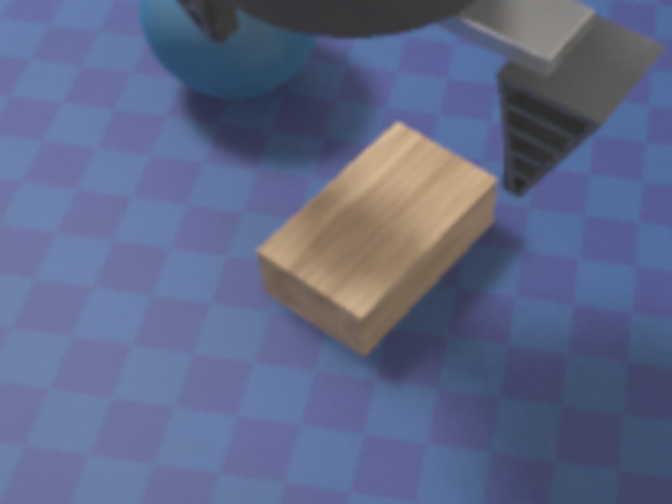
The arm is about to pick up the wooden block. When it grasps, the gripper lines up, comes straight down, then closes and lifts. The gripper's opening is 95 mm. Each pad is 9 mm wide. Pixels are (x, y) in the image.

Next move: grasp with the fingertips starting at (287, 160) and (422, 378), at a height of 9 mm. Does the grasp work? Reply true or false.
true
